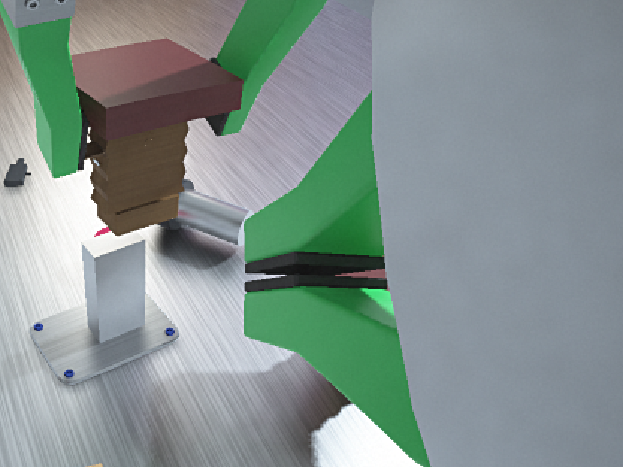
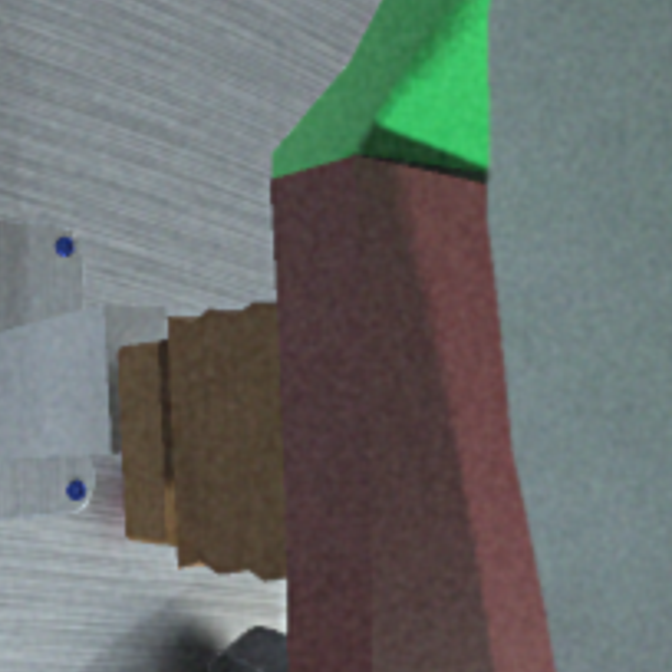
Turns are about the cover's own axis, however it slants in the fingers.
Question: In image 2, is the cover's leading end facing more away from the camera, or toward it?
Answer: away
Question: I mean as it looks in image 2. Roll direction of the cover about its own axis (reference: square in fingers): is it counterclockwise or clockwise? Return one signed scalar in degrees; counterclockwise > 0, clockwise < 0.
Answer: 5.1
